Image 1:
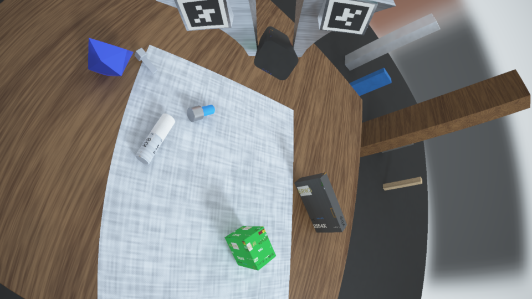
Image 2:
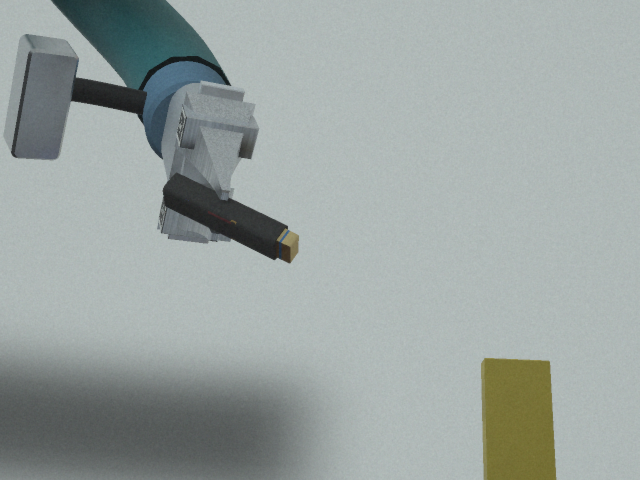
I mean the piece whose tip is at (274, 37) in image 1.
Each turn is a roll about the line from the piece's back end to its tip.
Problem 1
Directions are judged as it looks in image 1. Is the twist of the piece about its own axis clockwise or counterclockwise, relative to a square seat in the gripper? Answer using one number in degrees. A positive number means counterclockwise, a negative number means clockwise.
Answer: -30
